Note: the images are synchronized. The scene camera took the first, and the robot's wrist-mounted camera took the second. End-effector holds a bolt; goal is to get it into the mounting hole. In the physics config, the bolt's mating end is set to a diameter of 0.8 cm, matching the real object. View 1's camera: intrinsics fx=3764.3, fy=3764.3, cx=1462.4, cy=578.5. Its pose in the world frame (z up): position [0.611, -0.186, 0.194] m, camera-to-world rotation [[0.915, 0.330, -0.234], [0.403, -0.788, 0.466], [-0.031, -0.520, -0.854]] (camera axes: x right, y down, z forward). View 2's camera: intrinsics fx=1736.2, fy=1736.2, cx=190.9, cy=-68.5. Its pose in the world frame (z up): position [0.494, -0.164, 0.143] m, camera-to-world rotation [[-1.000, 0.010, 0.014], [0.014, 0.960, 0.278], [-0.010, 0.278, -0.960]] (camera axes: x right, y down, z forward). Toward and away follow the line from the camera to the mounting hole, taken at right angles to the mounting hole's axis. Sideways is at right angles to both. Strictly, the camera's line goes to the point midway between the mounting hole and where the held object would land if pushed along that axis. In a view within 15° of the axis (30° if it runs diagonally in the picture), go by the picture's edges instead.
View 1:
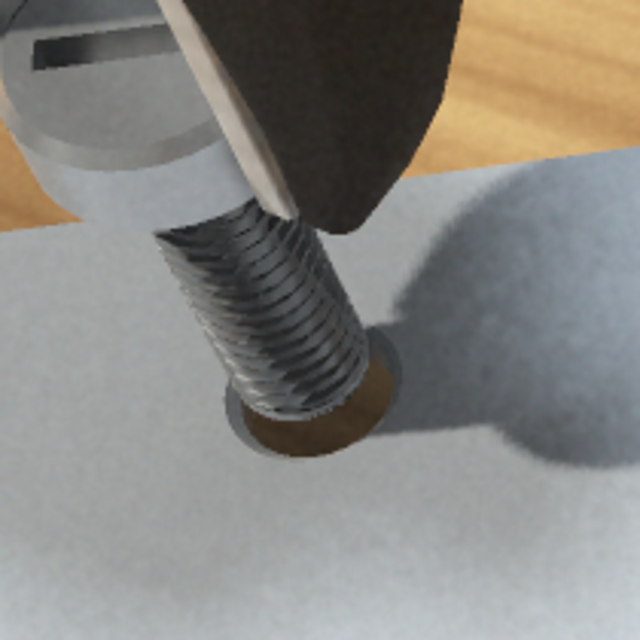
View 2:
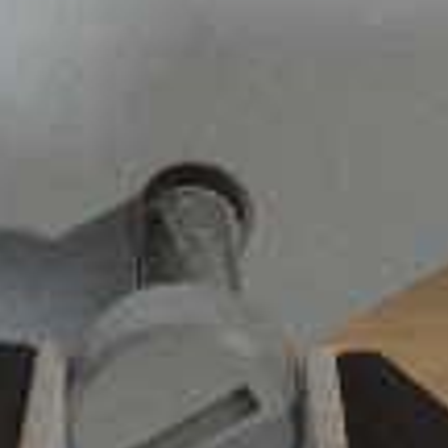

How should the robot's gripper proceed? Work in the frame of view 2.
It's lined up and straight, so push it straight in.
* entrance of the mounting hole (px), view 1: [313, 387]
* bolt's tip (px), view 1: [303, 367]
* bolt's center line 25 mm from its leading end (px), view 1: [162, 92]
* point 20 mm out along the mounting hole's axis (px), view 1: [204, 175]
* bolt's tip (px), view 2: [190, 230]
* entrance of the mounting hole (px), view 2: [189, 218]
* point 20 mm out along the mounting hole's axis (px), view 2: [186, 346]
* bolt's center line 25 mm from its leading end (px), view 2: [184, 401]
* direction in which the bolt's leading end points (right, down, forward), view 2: [0.01, -0.28, 0.96]
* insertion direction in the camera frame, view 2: [0.01, -0.28, 0.96]
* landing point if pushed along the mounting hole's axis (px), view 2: [190, 219]
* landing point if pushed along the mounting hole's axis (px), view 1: [313, 386]
